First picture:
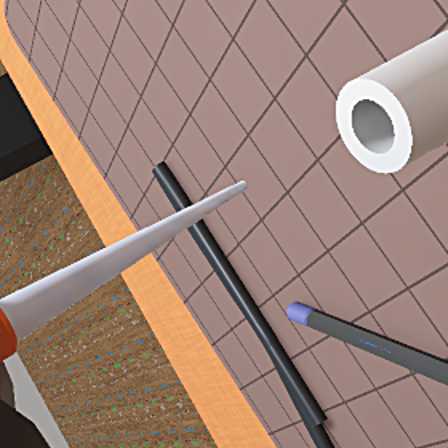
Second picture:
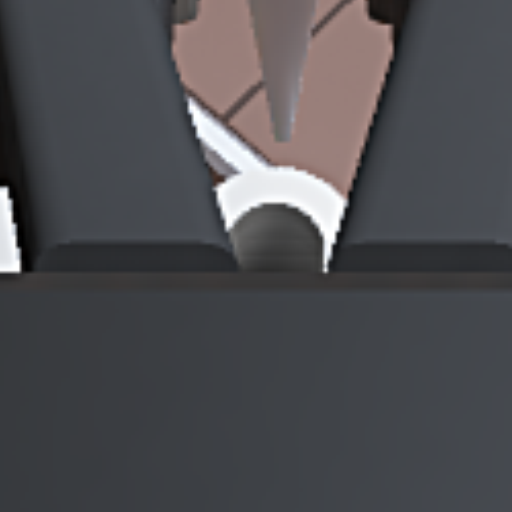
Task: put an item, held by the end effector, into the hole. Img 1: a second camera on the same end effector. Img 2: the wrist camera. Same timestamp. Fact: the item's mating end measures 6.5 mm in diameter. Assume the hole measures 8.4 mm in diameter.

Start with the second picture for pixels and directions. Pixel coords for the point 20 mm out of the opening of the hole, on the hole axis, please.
(284, 170)
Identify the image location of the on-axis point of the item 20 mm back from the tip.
(282, 28)
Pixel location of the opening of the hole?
(275, 251)
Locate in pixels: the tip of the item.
(282, 134)
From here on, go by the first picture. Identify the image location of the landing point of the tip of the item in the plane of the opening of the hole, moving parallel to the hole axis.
(358, 122)
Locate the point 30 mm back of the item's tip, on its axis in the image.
(68, 286)
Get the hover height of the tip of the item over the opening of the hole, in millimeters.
20 mm
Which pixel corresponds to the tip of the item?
(244, 184)
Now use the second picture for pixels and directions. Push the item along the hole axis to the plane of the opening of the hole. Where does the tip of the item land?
(273, 219)
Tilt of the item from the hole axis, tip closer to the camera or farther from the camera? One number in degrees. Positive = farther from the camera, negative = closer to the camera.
0
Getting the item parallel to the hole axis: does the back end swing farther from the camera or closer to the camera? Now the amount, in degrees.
0°
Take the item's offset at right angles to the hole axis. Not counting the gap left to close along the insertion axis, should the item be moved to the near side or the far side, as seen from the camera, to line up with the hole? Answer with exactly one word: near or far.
near
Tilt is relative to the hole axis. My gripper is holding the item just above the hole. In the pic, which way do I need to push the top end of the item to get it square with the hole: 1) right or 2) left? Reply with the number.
1
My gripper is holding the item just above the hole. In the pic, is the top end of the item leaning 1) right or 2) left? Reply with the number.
2
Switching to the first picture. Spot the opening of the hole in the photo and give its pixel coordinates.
(372, 126)
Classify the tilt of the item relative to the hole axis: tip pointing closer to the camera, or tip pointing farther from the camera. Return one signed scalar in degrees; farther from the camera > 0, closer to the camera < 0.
-2
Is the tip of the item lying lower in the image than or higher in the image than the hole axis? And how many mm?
Higher, 1 mm
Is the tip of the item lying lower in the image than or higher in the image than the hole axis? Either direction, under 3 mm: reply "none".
none
